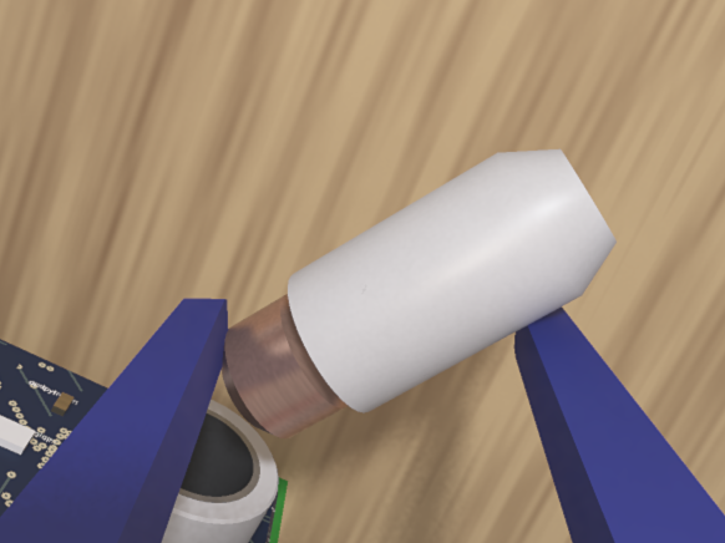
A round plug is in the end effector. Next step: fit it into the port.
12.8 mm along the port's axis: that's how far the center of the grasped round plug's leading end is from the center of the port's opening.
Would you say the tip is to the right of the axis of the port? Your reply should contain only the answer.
yes

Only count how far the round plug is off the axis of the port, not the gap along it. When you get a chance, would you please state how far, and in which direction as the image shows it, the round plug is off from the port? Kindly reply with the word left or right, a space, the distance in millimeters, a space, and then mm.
right 2.2 mm

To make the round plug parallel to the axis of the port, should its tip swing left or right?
right

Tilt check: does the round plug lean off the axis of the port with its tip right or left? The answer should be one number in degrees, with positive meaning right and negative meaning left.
-29

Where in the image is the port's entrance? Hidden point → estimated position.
x=196, y=449

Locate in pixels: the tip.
x=247, y=388

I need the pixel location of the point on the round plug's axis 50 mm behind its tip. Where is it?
x=569, y=206

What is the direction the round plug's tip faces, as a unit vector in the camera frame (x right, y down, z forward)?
[-0.84, 0.51, 0.19]

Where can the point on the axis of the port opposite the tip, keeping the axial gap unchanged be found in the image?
x=235, y=379

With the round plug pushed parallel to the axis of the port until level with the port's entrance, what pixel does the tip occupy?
x=208, y=458
